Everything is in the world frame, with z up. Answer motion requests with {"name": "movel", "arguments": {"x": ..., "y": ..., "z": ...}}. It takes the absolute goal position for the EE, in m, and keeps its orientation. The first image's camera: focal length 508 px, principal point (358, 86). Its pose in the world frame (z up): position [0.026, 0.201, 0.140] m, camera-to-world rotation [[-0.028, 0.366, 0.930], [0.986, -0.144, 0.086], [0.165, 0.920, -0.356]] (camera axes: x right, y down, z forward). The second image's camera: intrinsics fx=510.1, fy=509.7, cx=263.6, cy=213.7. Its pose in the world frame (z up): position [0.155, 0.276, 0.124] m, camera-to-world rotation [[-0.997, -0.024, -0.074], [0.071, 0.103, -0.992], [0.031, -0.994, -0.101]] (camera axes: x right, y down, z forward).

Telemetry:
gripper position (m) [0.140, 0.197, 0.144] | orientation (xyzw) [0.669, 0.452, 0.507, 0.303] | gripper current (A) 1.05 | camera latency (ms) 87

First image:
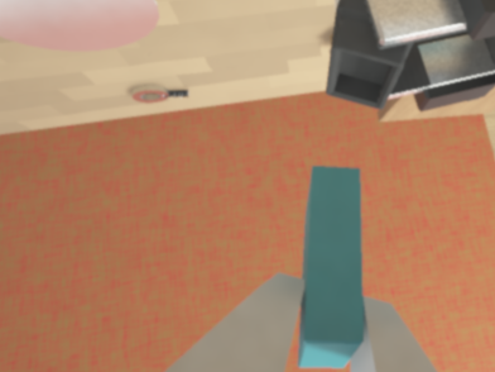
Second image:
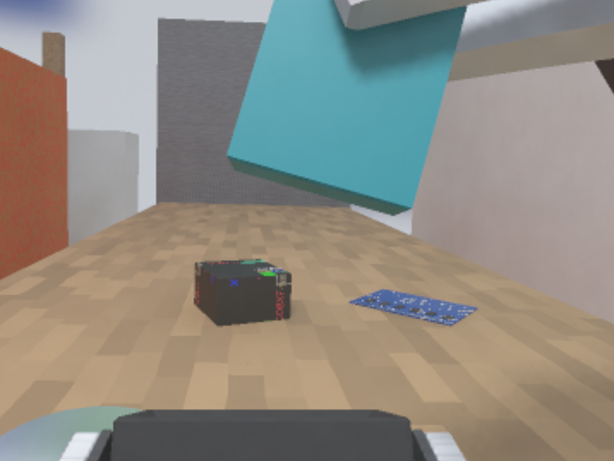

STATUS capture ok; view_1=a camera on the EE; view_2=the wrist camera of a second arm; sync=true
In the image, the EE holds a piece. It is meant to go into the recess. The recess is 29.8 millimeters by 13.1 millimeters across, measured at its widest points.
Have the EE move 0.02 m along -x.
{"name": "movel", "arguments": {"x": 0.120, "y": 0.197, "z": 0.144}}

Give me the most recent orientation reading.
[0.669, 0.452, 0.507, 0.303]
